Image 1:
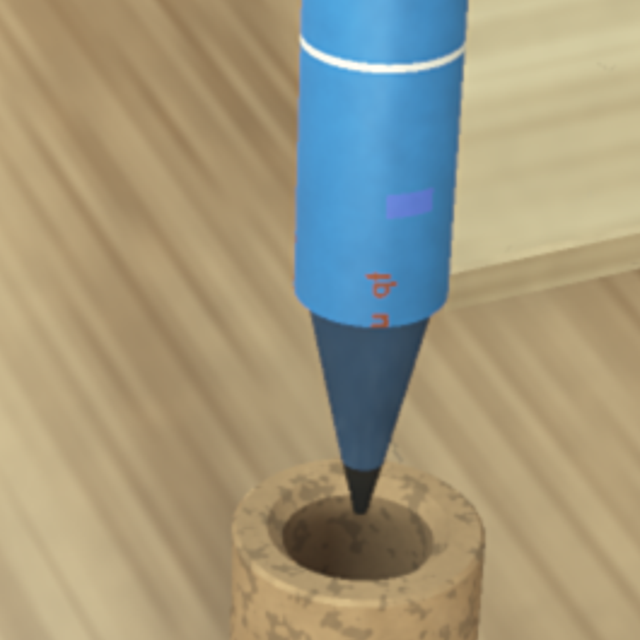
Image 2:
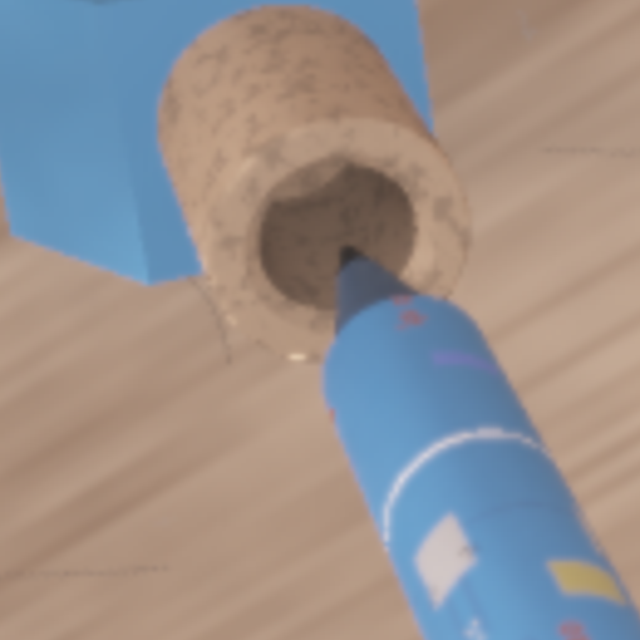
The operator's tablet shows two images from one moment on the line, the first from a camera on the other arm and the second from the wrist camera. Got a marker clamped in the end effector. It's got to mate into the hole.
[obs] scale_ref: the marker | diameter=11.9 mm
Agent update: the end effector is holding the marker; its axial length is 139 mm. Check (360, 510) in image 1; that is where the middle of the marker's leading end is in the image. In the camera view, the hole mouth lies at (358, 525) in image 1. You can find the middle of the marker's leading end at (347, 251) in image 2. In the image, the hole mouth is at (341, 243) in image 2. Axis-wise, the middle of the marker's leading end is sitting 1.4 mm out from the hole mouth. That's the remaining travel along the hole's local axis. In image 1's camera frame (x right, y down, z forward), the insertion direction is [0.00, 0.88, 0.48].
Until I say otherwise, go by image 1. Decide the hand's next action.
It's lined up and straight, so push it straight in.
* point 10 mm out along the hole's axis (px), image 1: (362, 423)
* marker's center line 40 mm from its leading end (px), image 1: (382, 58)
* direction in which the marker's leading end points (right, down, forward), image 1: [0.00, 0.87, 0.48]
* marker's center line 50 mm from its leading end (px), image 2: (509, 583)
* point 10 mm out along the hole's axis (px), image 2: (367, 297)
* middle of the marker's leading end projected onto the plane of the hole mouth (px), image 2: (343, 244)
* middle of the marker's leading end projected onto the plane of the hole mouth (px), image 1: (359, 524)
